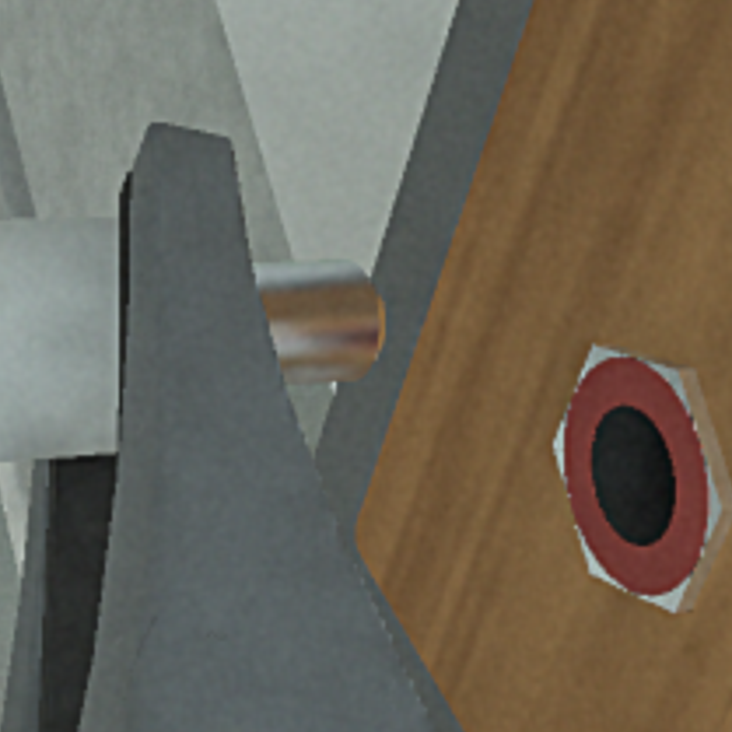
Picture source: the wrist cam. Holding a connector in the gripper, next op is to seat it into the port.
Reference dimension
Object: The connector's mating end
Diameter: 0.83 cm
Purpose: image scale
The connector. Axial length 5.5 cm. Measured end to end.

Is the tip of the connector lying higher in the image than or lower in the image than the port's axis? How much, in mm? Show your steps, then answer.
Tip at (363, 319), port at (632, 475)
Gap along the axis ≈ 7.9 mm
Pushed straight in, it lands at (462, 309)
Its miss has a component of 182.9 px toward the top of the picture
Scale that way ≈ 15.45 px/mm
Offset = 182.9 / 15.45 = 11.8 mm
Final answer: higher, 11.8 mm
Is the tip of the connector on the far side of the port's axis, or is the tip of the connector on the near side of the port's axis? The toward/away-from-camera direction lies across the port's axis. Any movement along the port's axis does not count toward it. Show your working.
Tip at (363, 319), port at (632, 475)
Gap along the axis ≈ 7.9 mm
Pushed straight in, it lands at (462, 309)
Its miss has a component of 145.0 px to the far side
Scale that way ≈ 8.5 px/mm
Offset = 145.0 / 8.5 = 17.1 mm
Final answer: far side
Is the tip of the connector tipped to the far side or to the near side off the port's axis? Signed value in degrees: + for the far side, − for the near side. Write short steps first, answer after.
If it were straight, the connector would be seen about 61° from end-on
It's seen about 59° from end-on
Its rear end leans 61 - 59 = 2° to the near side, so its tip points to the far side
Final answer: 2
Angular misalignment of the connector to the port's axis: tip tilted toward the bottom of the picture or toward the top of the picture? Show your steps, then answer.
Tip at (363, 319)
20 mm back along its center line: (94, 334)
If it were straight, that would be at (90, 344)
The difference has a component of 8.6 px toward the top of the picture
At about 15.64 px/mm, that's 8.6 / 15.64 = 0.5 mm
Its rear end leans asin(0.5 / 20) = 1° that way, so its tip points toward the bottom of the picture
Final answer: down
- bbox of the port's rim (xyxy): [591, 405, 676, 546]
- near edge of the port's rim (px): (675, 473)
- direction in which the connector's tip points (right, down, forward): [0.91, -0.01, 0.42]
